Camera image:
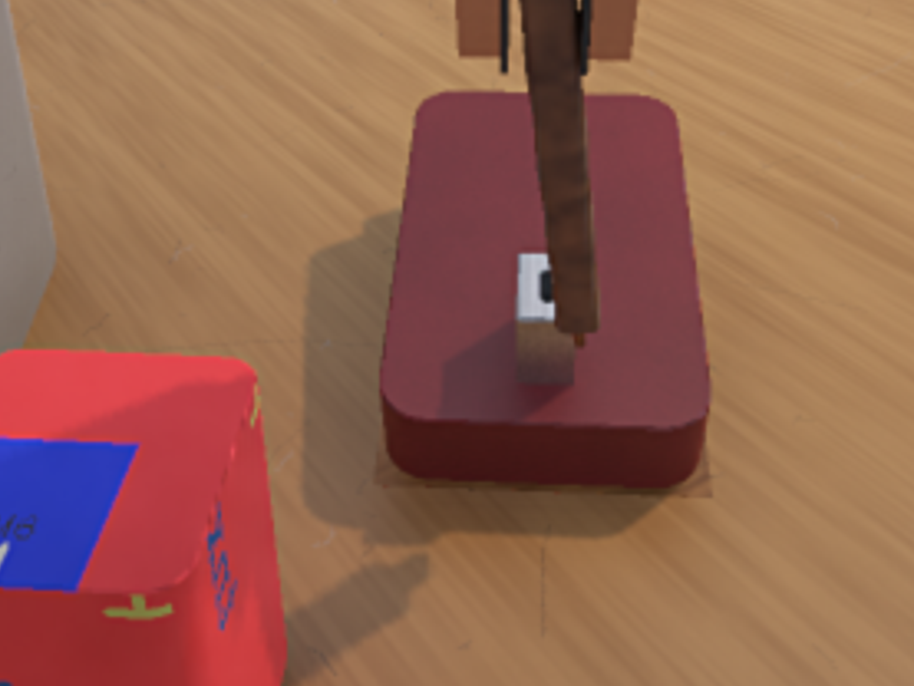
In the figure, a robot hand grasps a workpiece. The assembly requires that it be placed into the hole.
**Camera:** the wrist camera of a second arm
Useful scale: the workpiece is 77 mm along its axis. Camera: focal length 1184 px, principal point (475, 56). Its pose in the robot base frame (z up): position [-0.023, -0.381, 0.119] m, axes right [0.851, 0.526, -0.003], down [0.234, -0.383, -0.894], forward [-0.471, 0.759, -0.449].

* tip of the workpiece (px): (580, 334)
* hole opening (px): (547, 285)
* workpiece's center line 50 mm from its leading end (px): (555, 72)
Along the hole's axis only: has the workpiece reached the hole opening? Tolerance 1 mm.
yes
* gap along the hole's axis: 0.3 mm
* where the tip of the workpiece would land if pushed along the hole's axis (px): (580, 335)
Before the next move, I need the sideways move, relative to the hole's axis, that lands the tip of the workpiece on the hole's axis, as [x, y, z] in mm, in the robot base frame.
[-8.3, 5.5, 1.8]
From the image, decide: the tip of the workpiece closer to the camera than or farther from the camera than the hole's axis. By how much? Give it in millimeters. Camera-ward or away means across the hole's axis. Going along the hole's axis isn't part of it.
closer, 8.7 mm
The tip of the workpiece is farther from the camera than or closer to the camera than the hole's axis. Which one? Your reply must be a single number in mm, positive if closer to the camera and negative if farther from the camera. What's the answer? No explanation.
8.7
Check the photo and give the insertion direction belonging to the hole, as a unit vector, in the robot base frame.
[-0.10, 0.18, -0.98]
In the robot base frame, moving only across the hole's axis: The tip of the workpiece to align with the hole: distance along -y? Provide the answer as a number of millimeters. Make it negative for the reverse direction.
-5.5
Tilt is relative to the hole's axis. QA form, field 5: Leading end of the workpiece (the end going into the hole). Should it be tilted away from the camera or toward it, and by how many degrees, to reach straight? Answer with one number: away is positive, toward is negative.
-4°
